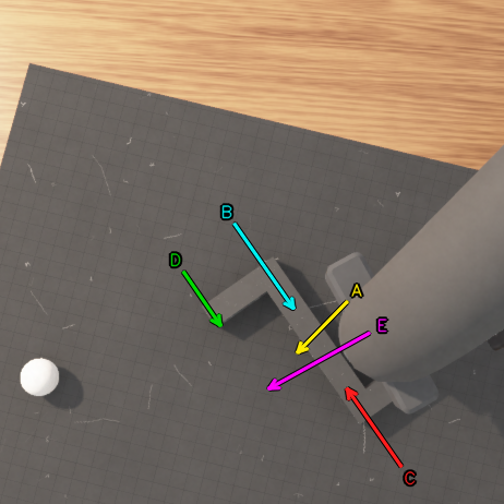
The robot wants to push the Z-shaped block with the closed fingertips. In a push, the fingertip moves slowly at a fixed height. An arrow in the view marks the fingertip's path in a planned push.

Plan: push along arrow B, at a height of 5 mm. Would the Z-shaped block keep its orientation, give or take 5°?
Yes
